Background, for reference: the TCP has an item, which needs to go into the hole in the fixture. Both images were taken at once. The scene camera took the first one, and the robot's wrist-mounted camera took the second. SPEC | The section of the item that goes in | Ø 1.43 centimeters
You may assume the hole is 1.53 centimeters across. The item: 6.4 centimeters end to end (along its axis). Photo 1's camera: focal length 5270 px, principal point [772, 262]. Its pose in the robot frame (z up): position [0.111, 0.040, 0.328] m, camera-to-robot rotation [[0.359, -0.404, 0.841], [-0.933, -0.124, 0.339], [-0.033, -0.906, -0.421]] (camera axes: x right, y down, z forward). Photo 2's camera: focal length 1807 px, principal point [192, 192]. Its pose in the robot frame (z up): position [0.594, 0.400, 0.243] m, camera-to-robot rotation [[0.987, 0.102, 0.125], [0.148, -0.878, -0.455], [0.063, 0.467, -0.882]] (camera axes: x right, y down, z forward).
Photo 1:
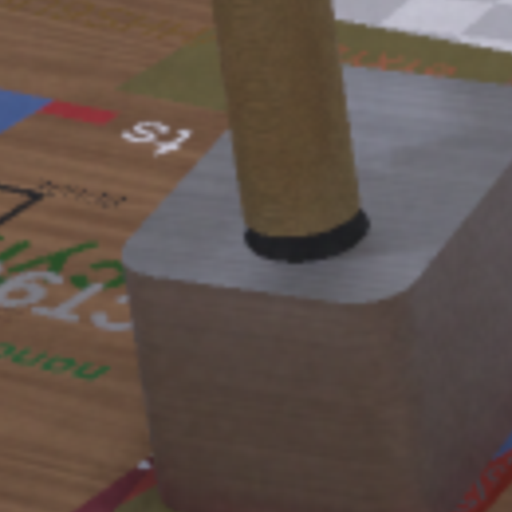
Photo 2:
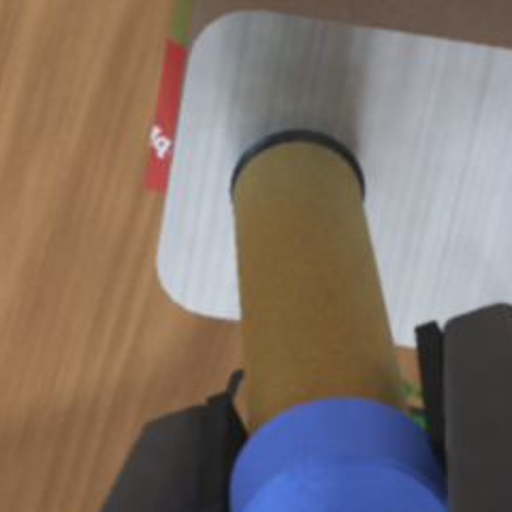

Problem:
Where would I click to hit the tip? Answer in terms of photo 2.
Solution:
[296, 200]
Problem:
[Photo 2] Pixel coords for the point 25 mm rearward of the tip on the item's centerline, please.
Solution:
[312, 310]
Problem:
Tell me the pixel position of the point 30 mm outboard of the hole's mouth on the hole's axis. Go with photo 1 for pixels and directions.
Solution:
[277, 12]
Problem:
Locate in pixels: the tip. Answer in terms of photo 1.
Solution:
[301, 209]
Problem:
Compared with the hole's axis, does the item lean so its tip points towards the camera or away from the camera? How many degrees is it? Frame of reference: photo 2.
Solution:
1.5° away
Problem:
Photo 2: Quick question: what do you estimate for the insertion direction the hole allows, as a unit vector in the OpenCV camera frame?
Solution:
[0.05, -0.45, 0.89]
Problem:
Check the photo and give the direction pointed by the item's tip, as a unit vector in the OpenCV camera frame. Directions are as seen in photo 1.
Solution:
[0.09, 0.88, 0.46]
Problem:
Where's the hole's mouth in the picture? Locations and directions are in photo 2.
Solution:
[297, 190]
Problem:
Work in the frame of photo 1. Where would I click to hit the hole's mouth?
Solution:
[307, 230]
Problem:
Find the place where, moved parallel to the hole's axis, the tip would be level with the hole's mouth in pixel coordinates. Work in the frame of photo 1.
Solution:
[304, 230]
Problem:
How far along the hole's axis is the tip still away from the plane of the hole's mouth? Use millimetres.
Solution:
3.0 mm
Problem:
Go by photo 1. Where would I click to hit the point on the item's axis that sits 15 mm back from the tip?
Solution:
[285, 98]
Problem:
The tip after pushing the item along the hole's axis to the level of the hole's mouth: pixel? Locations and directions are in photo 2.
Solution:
[296, 188]
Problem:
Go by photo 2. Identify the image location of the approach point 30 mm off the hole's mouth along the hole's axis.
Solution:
[299, 329]
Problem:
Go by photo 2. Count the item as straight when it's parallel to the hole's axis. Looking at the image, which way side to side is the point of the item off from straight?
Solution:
Left
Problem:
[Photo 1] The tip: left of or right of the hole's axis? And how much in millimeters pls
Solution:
0.3 mm left
